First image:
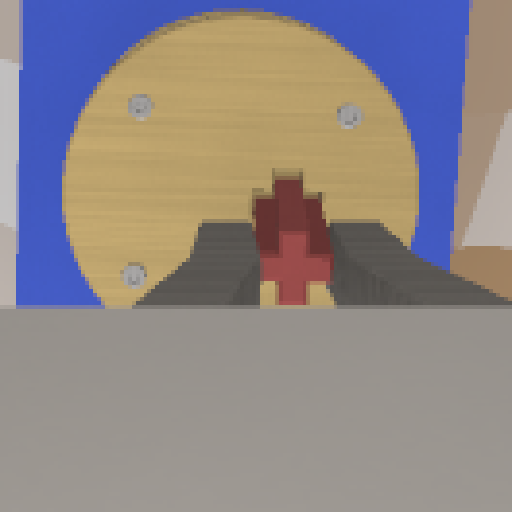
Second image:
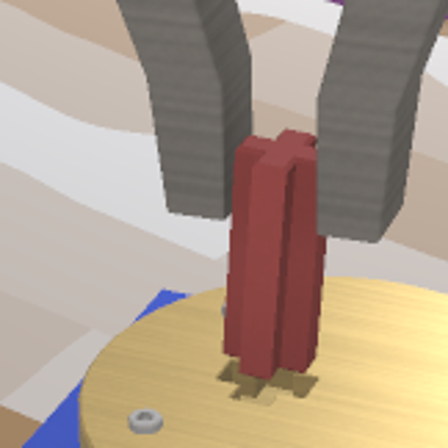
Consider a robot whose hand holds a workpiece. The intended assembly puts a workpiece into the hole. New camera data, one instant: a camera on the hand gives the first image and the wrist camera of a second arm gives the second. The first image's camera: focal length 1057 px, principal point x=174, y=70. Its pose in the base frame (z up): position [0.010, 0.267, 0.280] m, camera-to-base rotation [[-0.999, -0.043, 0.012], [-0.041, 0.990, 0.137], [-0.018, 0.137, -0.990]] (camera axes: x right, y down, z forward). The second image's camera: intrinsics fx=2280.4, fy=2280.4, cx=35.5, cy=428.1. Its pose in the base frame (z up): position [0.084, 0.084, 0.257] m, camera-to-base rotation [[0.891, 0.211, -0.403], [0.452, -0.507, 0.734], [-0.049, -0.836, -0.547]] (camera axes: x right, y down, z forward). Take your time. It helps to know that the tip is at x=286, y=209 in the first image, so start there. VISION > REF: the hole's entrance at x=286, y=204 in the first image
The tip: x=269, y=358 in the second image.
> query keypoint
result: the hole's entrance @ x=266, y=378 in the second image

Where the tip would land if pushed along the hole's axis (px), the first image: x=285, y=204
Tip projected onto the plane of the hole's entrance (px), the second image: x=269, y=378
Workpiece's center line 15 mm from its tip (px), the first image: x=289, y=237
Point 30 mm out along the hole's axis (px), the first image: x=304, y=259
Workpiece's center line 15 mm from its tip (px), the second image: x=277, y=254
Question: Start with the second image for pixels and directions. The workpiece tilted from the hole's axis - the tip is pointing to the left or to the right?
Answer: Left
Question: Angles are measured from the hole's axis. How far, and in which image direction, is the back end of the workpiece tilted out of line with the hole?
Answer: 3° to the right
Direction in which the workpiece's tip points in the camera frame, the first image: [0.07, -0.16, 0.98]
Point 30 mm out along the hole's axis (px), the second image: x=268, y=166
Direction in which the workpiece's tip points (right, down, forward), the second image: [-0.01, 0.84, 0.55]
